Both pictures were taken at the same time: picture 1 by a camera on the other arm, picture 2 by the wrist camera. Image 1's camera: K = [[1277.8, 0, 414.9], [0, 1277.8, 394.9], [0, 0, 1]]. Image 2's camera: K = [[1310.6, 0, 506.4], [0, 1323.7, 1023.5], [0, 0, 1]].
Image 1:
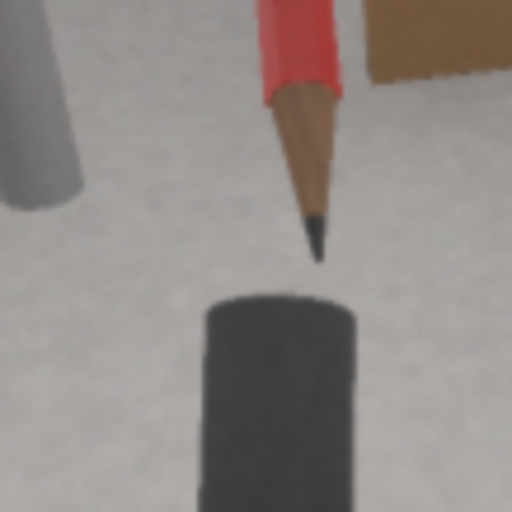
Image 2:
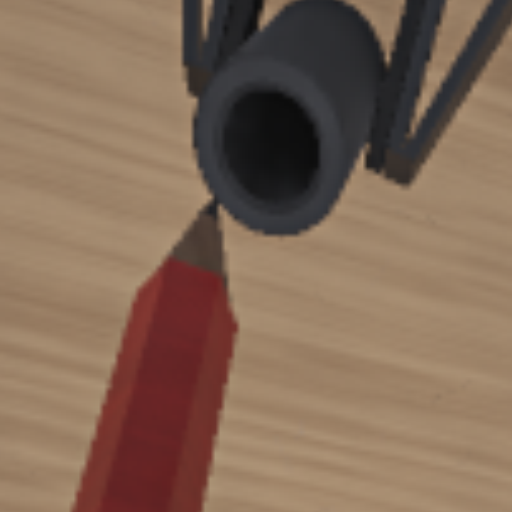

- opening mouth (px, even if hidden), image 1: (281, 313)
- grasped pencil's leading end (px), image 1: (318, 261)
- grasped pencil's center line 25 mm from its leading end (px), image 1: (299, 53)
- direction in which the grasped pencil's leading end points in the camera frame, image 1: [0.11, 0.93, -0.35]
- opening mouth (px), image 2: (270, 149)
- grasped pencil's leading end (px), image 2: (213, 204)
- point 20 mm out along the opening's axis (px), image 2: (230, 204)
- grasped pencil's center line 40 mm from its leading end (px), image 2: (151, 456)
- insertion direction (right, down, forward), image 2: [0.03, -0.70, 0.72]
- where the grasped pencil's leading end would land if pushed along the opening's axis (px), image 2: (227, 186)
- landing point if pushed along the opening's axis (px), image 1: (317, 325)
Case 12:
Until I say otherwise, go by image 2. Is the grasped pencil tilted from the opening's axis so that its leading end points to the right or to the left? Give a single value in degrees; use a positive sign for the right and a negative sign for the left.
-3
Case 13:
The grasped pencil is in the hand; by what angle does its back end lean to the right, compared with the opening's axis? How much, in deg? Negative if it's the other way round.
3
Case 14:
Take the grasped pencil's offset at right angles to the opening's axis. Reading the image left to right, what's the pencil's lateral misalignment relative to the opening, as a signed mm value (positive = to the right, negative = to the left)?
-4 mm
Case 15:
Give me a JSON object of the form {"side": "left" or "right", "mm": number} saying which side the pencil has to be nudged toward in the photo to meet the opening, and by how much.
{"side": "right", "mm": 4}
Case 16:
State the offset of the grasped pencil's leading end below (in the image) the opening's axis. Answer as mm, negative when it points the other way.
3
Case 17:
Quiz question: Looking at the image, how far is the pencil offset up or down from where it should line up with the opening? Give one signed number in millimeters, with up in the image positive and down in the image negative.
-3 mm
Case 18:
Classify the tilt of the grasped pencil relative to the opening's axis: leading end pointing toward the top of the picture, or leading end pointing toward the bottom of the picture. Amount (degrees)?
up, 10°
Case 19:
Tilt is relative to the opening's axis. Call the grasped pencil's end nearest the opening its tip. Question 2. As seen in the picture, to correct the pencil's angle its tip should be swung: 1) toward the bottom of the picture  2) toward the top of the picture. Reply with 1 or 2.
1
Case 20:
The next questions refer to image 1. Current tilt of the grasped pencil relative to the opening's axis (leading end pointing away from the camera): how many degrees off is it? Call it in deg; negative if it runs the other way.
-9
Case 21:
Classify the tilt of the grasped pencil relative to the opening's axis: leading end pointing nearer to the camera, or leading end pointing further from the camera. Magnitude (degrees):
nearer, 9°
